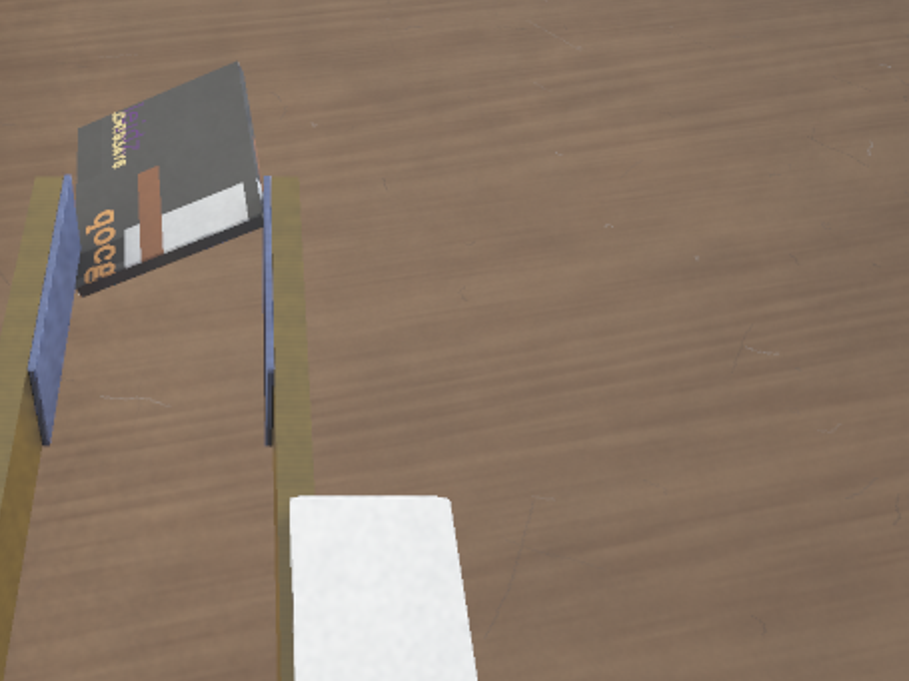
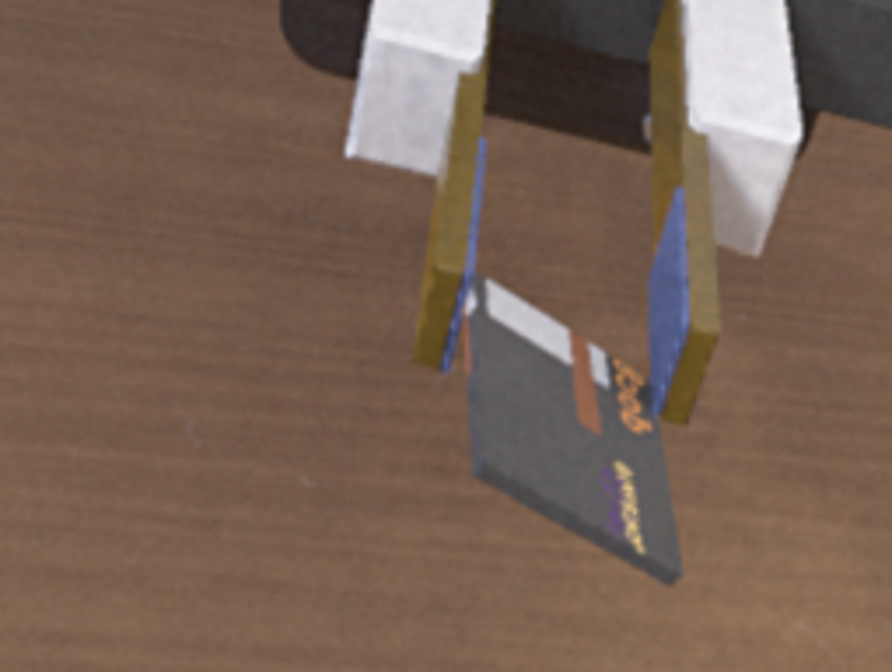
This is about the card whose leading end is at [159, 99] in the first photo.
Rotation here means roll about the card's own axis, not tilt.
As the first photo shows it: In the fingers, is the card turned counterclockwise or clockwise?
counterclockwise
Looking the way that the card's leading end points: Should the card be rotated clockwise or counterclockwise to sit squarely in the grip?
clockwise
